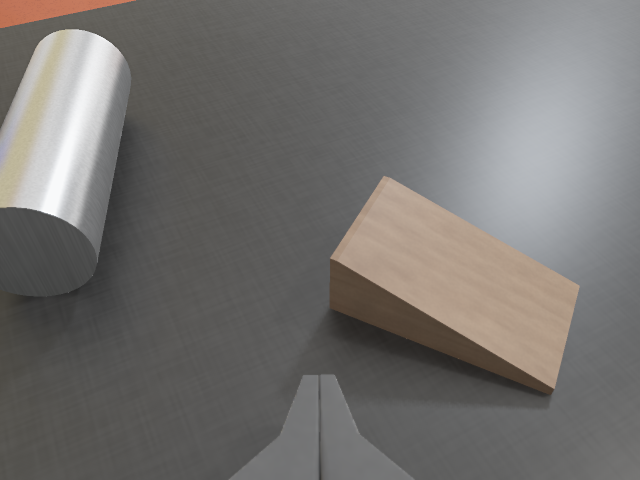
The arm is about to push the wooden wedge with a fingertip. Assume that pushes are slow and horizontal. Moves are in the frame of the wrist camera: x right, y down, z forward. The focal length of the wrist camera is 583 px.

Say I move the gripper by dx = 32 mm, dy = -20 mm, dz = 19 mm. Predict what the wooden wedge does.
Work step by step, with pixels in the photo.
The push goes from [319, 407] to [445, 310].
In the photo, it goes mostly right.
The center of mass is at [431, 274]. Projected to the push's height, it's at [433, 267].
The push's line passes below the center of mass.
Pushing right, below the center of mass, turns it counterclockwise.
Answer: It slides, and turns counterclockwise by about 15° (seen from above).

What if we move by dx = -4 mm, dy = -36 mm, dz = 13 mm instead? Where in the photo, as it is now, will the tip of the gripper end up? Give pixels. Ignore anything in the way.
[301, 247]
